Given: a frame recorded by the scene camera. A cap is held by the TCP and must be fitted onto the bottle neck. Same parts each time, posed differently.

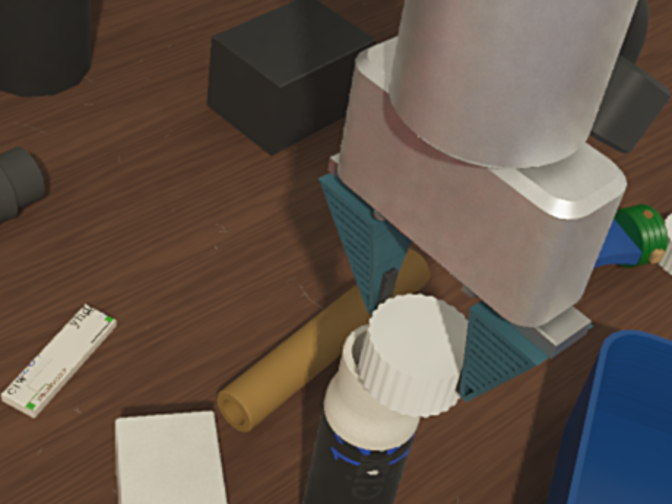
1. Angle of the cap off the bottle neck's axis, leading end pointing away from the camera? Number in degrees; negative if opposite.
-0.6
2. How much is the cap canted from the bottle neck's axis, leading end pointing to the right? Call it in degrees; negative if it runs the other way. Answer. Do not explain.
-0.9
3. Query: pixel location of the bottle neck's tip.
(386, 354)
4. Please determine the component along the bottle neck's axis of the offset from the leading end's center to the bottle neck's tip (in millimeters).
10.4 mm

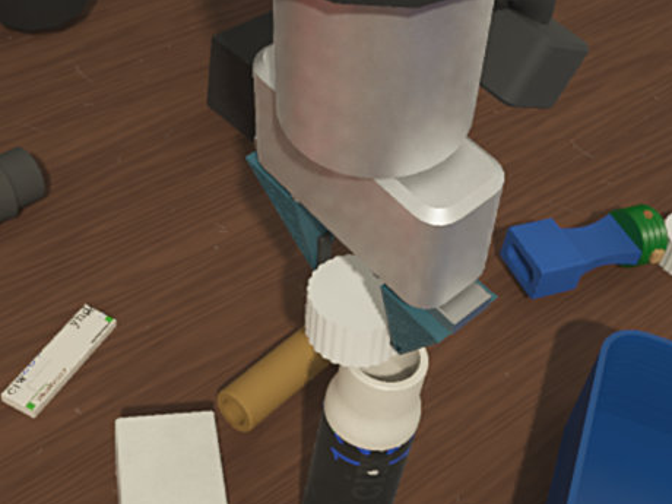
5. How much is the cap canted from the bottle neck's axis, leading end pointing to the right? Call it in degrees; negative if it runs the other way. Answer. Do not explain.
4.1
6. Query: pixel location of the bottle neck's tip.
(386, 354)
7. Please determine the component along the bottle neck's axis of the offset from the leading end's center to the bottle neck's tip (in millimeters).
2.4 mm

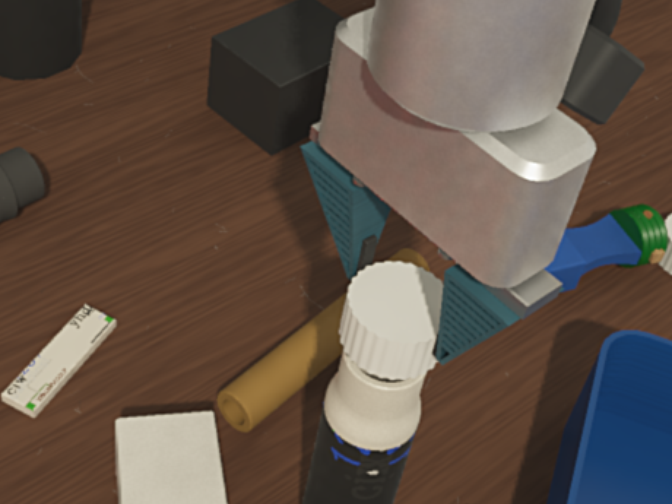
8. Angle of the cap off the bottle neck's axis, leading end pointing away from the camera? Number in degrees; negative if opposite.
0.7
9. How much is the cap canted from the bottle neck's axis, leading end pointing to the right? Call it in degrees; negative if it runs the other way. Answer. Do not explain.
-0.5
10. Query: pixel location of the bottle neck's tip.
(386, 354)
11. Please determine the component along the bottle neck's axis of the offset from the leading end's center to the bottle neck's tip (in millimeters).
11.0 mm

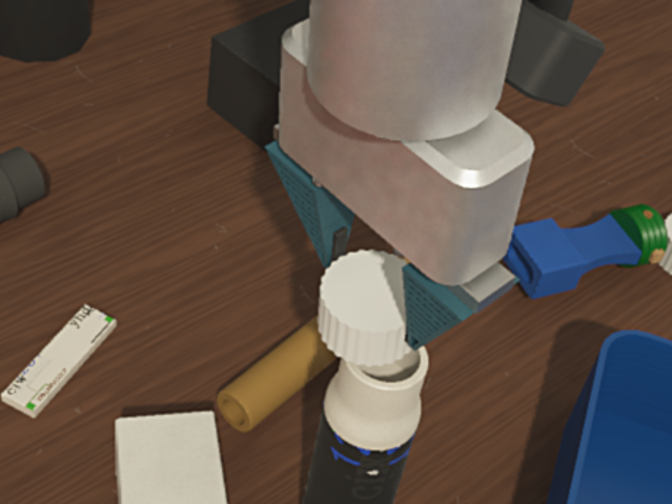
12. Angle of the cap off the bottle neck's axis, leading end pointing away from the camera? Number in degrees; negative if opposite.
4.6
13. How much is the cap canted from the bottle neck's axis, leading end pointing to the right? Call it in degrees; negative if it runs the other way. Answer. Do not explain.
3.5
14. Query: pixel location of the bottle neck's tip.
(386, 354)
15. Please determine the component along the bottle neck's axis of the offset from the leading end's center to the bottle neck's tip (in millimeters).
5.8 mm

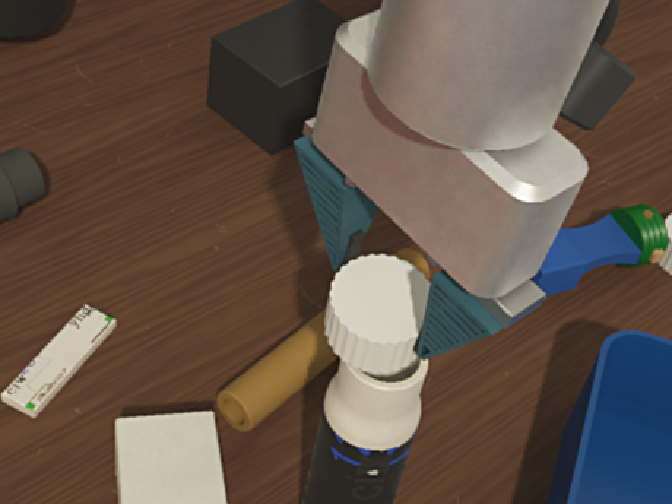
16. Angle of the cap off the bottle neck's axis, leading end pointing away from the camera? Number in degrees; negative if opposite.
8.8
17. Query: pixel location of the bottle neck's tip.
(386, 354)
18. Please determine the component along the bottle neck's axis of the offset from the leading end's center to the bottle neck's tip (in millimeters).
7.1 mm

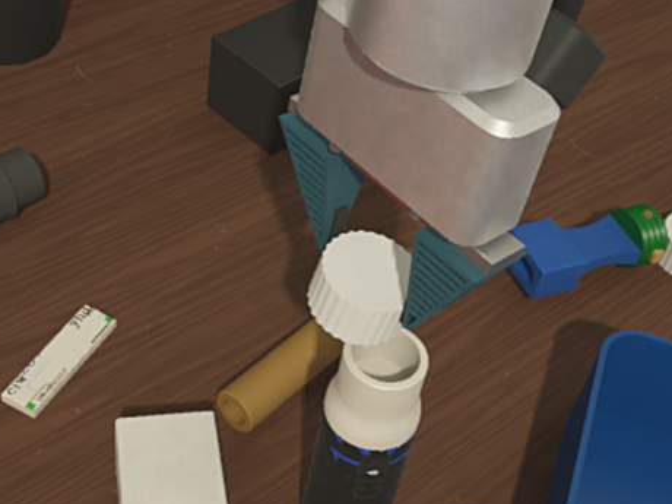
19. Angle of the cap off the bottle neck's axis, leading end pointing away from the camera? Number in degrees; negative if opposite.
2.0
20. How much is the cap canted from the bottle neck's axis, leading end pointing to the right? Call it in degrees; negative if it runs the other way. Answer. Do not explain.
-8.4
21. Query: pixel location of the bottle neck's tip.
(386, 354)
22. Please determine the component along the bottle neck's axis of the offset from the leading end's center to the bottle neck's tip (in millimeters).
6.9 mm

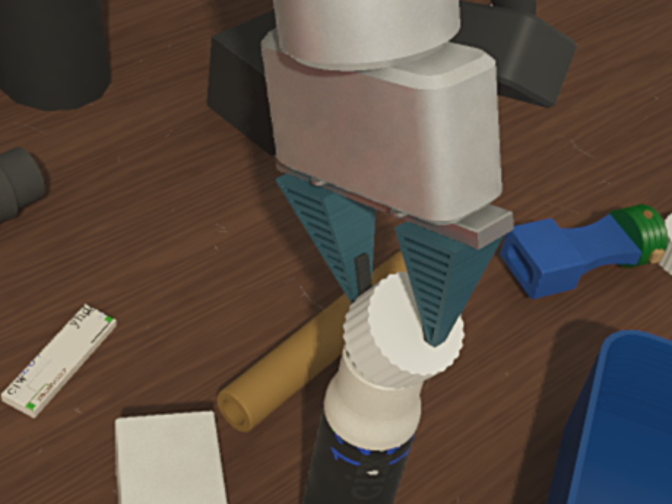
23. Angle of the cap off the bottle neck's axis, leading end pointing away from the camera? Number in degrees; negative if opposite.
17.1
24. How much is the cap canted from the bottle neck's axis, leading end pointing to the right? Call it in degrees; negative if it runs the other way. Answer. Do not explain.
-21.5
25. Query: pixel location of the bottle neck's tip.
(386, 354)
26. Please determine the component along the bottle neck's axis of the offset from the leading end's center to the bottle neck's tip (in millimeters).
8.2 mm
